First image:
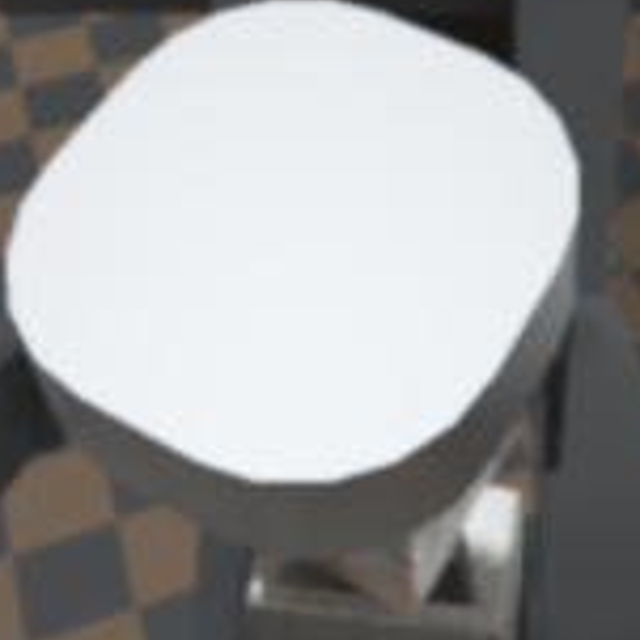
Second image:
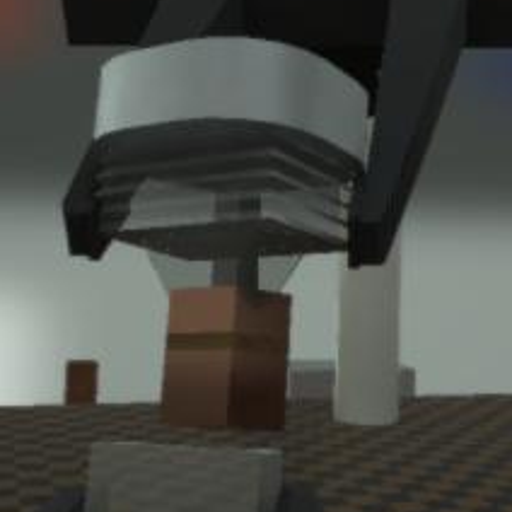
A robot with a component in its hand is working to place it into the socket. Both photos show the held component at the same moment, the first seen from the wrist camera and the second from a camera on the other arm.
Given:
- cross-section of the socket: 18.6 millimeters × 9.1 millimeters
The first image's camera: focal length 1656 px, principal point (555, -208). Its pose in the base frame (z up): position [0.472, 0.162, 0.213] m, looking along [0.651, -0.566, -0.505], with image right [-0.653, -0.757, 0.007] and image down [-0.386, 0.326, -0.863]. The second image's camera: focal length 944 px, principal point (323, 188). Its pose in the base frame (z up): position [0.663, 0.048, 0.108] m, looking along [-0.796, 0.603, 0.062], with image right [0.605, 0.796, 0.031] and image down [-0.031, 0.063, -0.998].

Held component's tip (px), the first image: (354, 528)
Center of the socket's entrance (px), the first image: (386, 543)
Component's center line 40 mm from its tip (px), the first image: (309, 274)
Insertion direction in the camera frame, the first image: [0.00, 0.75, 0.66]
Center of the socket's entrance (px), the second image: (190, 445)
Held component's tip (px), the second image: (211, 428)
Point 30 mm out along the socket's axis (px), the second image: (208, 225)
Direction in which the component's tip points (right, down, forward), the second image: [-0.05, 0.97, -0.25]
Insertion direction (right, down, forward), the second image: [-0.05, 0.97, -0.25]
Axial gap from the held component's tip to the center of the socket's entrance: 2.3 mm
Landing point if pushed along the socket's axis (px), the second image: (209, 446)
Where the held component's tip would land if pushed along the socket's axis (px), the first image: (356, 540)
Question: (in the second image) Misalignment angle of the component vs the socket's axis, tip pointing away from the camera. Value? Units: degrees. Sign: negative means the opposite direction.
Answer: 0
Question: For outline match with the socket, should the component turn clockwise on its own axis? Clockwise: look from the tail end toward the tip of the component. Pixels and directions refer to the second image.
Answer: No
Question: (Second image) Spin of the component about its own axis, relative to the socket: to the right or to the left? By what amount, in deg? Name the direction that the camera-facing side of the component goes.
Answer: Left, 21°
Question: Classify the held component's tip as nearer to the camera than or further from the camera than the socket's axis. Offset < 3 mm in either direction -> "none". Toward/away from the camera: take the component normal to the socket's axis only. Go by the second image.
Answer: none
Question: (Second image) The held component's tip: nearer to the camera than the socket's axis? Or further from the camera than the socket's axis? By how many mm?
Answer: Nearer, 0.7 mm
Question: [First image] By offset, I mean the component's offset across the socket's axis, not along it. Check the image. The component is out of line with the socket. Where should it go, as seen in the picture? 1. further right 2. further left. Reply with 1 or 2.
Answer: 1
